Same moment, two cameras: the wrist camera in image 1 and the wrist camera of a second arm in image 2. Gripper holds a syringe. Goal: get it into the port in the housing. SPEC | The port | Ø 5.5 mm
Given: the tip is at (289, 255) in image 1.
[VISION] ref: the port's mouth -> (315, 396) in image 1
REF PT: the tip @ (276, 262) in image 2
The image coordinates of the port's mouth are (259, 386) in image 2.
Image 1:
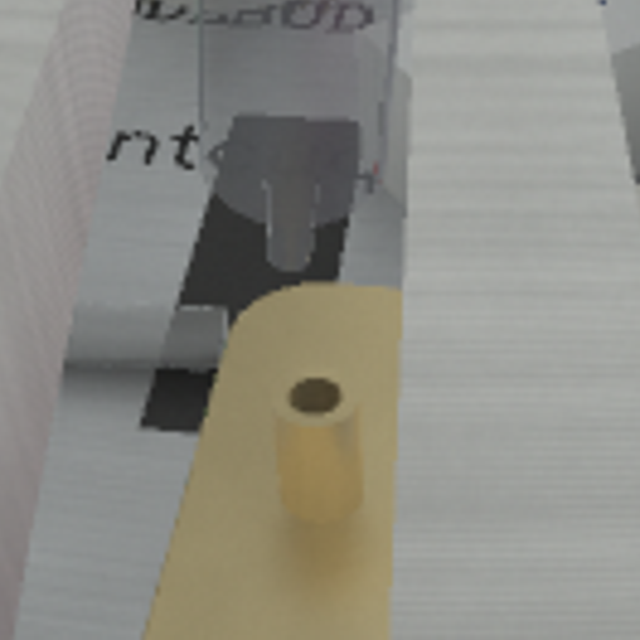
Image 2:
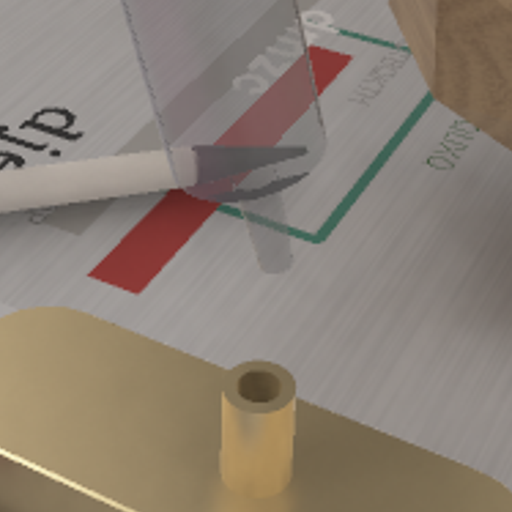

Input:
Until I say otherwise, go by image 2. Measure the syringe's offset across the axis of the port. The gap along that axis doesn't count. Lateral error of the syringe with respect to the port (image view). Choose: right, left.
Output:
Right
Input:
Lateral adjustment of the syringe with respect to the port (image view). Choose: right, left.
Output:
Left
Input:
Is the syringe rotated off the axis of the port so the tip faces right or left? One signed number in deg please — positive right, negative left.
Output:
+13
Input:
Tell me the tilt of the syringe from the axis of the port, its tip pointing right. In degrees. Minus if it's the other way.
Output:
+13
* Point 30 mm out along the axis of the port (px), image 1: (300, 171)
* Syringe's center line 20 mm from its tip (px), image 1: (293, 121)
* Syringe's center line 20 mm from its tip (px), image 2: (239, 117)
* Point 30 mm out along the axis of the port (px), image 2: (265, 187)
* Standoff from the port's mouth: 19 mm
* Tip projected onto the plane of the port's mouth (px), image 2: (271, 380)
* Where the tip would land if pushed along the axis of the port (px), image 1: (299, 389)
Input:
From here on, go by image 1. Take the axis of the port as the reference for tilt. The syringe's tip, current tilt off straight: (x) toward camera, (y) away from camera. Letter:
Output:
y
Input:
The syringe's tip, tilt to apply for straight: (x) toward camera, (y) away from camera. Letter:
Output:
x
